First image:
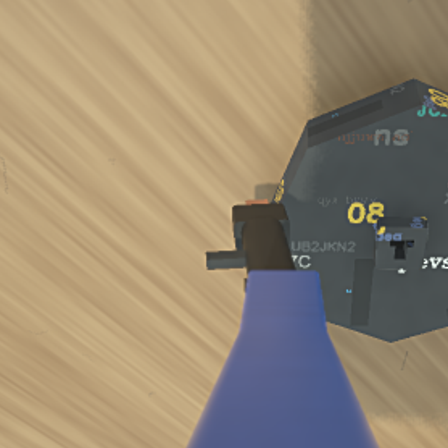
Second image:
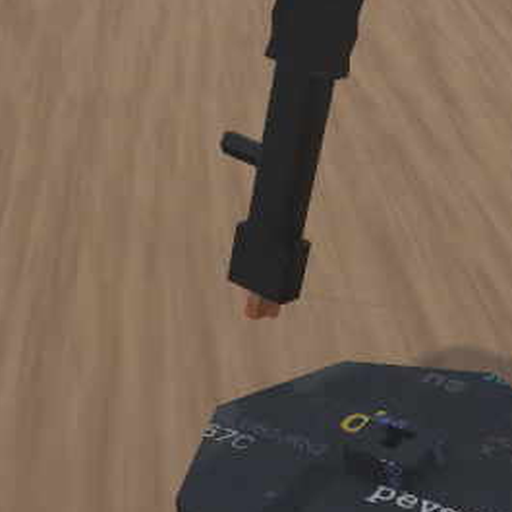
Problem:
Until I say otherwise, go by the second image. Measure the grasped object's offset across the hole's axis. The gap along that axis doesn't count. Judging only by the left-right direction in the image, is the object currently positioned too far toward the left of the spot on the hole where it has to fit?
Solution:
Yes

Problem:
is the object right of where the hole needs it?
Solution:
no

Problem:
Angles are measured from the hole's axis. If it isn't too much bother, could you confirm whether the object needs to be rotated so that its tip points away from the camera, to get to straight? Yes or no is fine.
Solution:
Yes

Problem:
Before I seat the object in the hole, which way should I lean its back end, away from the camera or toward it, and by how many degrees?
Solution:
Toward the camera, by 4 degrees.

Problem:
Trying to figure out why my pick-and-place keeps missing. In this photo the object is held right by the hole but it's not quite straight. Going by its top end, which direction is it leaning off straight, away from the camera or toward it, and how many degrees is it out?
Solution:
Away from the camera, 4°

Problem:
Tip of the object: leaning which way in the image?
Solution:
Left

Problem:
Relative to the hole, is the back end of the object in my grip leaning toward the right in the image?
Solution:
Yes

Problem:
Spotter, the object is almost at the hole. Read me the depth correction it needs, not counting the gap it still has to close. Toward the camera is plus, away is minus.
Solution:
+35.3 mm
